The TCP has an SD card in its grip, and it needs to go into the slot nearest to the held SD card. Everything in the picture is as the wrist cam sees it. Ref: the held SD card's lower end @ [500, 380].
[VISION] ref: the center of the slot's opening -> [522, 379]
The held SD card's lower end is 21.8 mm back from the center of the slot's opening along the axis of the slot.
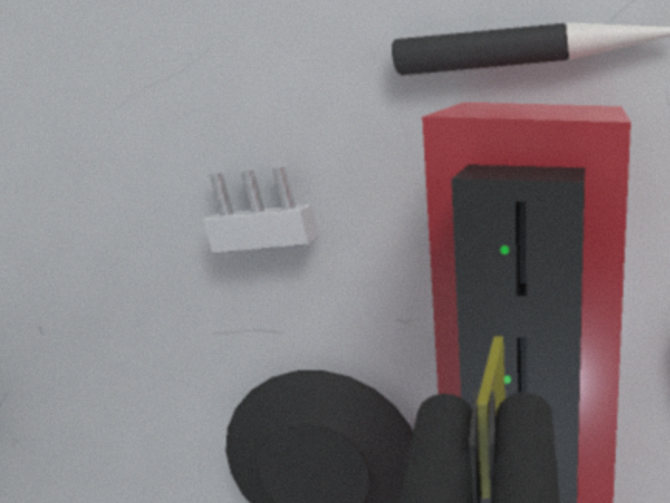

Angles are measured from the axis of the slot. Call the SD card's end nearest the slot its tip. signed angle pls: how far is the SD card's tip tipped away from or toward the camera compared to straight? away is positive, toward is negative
-6°
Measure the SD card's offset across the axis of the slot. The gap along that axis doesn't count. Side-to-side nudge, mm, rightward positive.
5.4 mm
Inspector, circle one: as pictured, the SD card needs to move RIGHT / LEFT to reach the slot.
Right
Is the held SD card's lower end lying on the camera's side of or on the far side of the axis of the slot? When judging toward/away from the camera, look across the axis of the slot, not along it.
camera's side
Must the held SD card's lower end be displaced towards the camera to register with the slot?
no
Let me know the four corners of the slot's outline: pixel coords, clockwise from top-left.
[516, 337], [526, 337], [527, 420], [517, 419]
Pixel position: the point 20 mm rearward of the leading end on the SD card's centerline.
[491, 423]
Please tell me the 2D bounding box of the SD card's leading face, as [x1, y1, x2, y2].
[494, 335, 505, 422]
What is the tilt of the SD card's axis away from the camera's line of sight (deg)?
29
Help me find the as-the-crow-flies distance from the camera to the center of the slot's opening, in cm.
21.4 cm
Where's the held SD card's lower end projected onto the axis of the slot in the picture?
[514, 412]
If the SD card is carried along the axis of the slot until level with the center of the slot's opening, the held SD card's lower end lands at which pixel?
[509, 349]
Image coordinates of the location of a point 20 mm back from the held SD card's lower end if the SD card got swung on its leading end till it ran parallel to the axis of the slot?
[490, 414]
